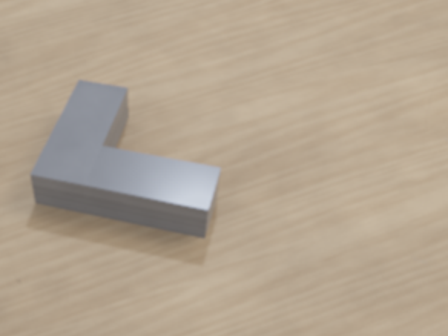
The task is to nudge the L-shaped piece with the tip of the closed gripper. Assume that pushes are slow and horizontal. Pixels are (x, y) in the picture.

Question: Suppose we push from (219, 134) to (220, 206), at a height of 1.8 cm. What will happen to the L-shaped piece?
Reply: It slides, and turns clockwise by about 20° (seen from above).
